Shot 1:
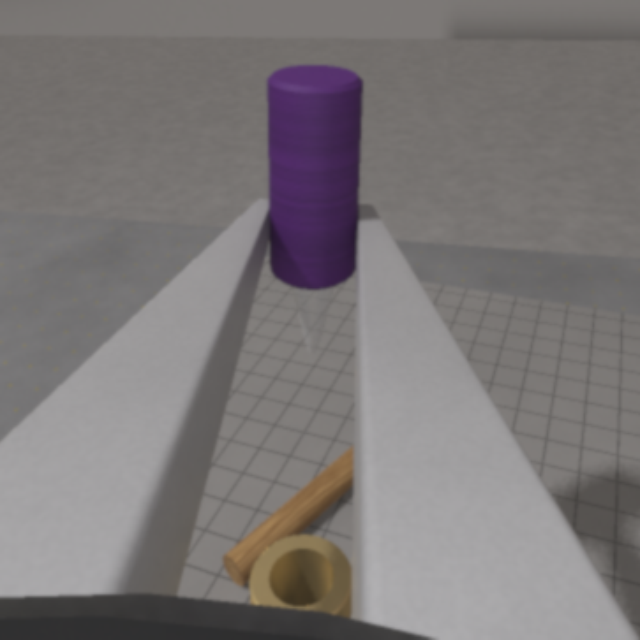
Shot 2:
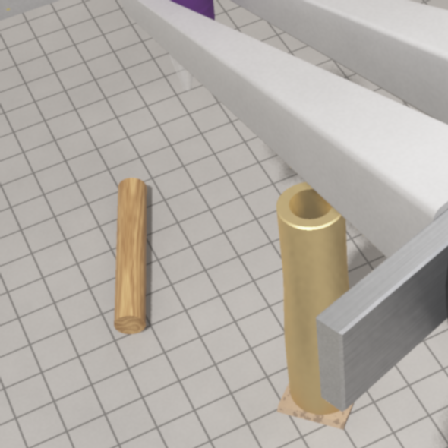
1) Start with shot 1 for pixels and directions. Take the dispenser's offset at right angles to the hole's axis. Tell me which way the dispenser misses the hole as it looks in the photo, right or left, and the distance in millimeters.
Right, 1.8 millimeters
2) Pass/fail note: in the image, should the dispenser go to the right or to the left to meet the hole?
To the left
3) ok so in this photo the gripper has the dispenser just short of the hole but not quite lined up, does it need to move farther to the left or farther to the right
farther to the left
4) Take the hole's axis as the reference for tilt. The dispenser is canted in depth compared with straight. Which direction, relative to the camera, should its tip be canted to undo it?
Toward the camera
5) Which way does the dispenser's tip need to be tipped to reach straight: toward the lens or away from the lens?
Toward the lens, by 2°.
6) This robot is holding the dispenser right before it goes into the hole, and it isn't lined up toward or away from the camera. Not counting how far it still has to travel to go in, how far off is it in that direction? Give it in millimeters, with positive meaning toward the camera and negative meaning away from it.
-43.6 mm
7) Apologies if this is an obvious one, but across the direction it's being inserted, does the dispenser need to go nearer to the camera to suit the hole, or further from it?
nearer
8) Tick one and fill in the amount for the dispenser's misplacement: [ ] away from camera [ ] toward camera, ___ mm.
Away from camera, 43.6 mm
